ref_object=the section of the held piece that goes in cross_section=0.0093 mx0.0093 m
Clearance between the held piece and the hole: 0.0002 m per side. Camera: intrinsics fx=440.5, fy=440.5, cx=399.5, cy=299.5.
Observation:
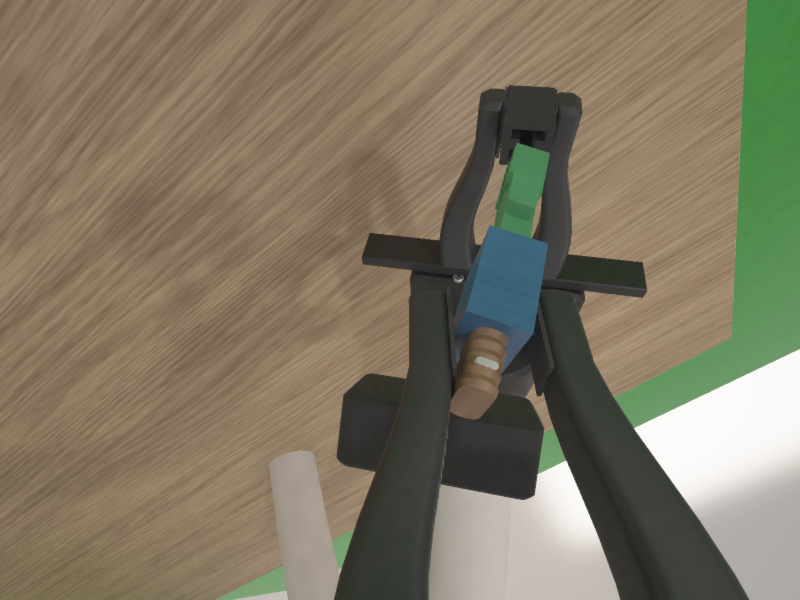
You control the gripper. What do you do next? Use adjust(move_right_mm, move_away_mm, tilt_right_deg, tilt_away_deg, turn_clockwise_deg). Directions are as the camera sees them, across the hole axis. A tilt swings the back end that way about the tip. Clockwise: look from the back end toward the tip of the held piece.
adjust(-0.4, 2.5, 7, -2, -11)
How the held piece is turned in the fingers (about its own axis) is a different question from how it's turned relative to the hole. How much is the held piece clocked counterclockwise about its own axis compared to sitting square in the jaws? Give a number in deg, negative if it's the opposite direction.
-10
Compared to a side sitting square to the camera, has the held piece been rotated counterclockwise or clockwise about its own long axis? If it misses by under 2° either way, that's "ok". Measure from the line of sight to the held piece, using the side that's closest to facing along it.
Clockwise
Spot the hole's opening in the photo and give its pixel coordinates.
[526, 145]
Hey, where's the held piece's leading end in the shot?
[527, 160]
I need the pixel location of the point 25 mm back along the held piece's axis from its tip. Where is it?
[513, 220]
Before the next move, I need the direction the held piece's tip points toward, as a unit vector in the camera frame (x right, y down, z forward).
[0.30, -0.78, 0.55]
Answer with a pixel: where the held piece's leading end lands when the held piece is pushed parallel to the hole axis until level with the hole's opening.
[527, 138]
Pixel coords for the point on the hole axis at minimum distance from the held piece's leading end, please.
[525, 168]
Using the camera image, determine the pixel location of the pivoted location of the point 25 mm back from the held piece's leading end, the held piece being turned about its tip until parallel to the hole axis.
[525, 218]
